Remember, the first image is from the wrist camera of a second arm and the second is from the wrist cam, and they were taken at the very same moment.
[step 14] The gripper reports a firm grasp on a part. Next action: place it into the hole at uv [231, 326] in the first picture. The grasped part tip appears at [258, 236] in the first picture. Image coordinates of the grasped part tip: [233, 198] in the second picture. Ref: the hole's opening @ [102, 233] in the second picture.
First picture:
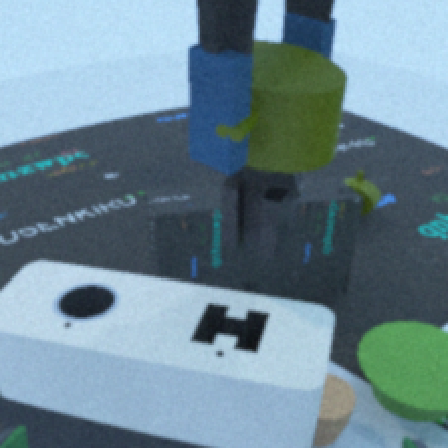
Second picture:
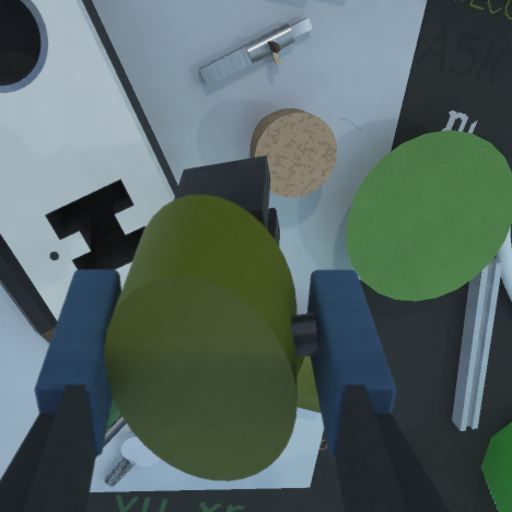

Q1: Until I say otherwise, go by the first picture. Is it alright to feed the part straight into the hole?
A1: Not yet. Swing the part's tail end 17 degrees farther from the camera, pivoting on its tip. Twist it 10 degrees counterclockwise, as seen from its tail end. Move the part 6 mm left and 28 mm closer to the camera. Then push it straight in.

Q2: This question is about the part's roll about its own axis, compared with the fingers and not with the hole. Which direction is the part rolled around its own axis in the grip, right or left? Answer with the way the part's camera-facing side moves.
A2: right
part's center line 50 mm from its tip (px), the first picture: [267, 87]
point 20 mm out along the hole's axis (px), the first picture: [234, 261]
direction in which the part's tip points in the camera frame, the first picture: [-0.02, 0.56, 0.82]
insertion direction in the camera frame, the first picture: [-0.05, 0.78, 0.62]
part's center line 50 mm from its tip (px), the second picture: [206, 360]
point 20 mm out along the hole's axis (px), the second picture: [103, 269]
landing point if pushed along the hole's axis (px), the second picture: [222, 180]
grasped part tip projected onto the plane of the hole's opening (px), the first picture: [256, 272]
